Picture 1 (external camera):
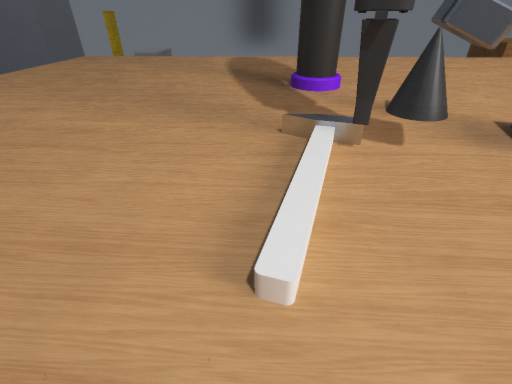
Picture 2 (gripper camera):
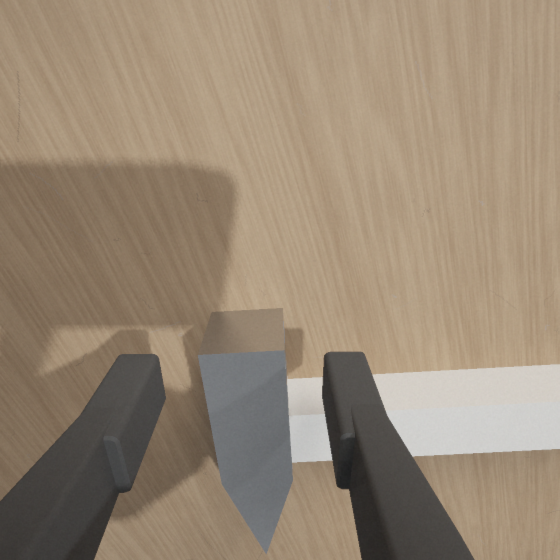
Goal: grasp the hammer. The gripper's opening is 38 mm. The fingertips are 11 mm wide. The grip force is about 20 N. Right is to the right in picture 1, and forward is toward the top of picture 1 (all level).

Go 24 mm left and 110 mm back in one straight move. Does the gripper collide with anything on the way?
No
